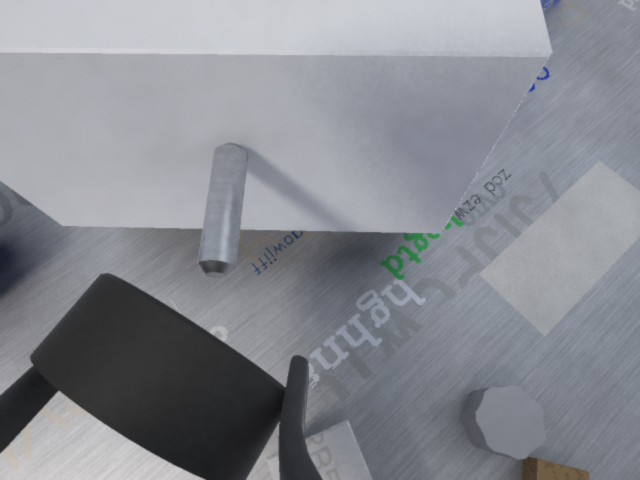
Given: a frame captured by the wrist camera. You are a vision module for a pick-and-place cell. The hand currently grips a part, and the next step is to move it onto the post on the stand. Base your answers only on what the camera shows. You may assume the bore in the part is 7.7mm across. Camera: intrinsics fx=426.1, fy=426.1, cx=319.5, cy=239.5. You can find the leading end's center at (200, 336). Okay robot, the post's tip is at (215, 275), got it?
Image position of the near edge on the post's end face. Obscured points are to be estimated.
(216, 272)
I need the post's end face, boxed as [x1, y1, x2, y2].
[205, 272, 225, 278]
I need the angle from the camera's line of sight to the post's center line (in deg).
73 deg
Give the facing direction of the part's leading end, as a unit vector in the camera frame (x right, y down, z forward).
[0.50, -0.78, 0.38]
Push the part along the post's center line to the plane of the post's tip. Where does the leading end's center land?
(207, 281)
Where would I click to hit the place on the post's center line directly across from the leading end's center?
(208, 332)
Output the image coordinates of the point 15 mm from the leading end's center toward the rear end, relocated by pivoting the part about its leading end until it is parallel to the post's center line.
(188, 419)
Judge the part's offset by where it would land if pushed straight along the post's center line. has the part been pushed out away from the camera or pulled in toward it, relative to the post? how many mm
pushed out away from the camera, 4.9 mm
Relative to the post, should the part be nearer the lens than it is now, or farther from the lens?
Nearer
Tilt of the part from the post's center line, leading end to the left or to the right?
right
